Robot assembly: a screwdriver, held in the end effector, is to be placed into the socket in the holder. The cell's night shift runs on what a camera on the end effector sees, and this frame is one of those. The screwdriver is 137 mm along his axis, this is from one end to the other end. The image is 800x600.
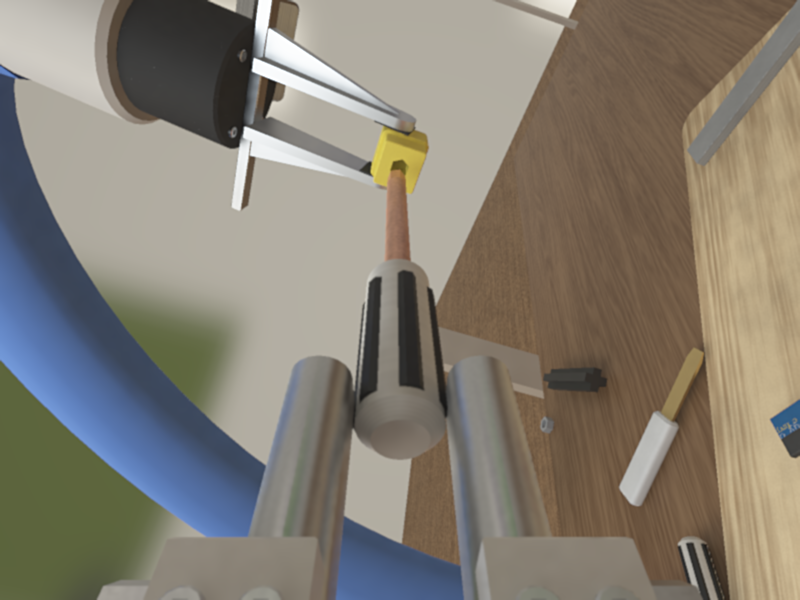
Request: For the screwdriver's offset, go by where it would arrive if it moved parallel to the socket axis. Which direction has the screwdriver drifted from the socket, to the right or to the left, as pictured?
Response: It has drifted to the left.
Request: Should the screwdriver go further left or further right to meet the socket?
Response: right
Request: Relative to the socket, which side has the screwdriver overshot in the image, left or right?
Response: Left
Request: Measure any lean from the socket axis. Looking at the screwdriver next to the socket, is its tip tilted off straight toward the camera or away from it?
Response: Its tip is tilted off away from the camera.
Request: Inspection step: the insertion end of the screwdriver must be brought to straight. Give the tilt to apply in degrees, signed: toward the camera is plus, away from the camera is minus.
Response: 3°
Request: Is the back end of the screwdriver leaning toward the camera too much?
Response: Yes
